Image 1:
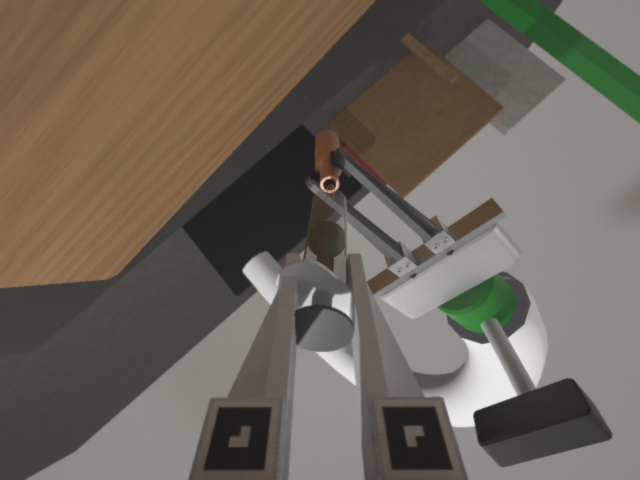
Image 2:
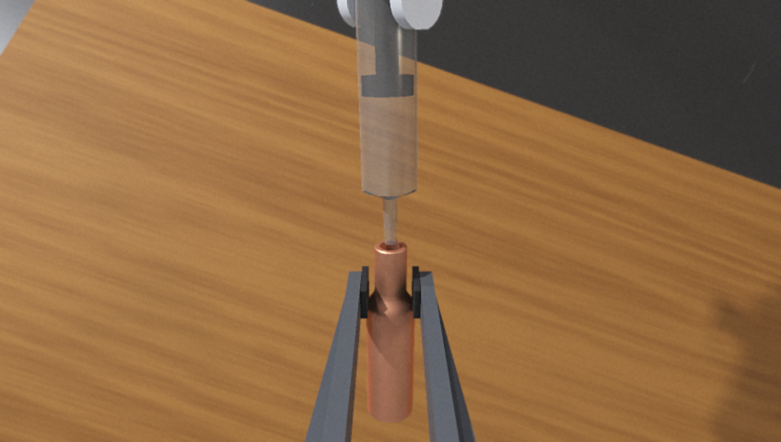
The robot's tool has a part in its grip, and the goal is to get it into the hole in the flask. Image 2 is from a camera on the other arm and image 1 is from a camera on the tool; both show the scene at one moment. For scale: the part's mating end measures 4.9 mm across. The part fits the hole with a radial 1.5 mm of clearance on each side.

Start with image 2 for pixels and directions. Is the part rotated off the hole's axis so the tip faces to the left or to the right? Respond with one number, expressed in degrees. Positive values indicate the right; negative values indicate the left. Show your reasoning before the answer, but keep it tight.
Tip at (390, 243)
50 mm back along its center line: (387, 93)
If it were straight, that would be at (391, 94)
The difference has a component of 3.7 px to the left
At about 3.22 px/mm, that's 3.7 / 3.22 = 1.1 mm
Its rear end leans asin(1.1 / 50) = 1° that way, so its tip points to the right
Answer: 1

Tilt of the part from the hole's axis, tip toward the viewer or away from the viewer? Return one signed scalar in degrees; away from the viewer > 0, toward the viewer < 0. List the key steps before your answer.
Tip at (390, 243)
50 mm back along its center line: (387, 93)
If it were straight, that would be at (391, 94)
The difference has a component of 1.6 px away from the viewer
At about 0.48 px/mm, that's 1.6 / 0.48 = 3.3 mm
Its rear end leans asin(3.3 / 50) = 4° that way, so its tip points toward the viewer
Answer: -4
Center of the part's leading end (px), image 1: (330, 187)
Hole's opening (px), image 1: (329, 184)
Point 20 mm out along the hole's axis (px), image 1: (330, 202)
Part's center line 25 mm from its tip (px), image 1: (329, 208)
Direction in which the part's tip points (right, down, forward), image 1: [0.06, -0.59, 0.81]
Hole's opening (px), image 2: (390, 245)
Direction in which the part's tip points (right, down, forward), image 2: [0.02, 0.95, 0.31]
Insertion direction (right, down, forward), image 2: [0.00, 0.93, 0.37]
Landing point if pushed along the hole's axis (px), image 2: (390, 247)
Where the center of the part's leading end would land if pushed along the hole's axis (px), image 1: (330, 185)
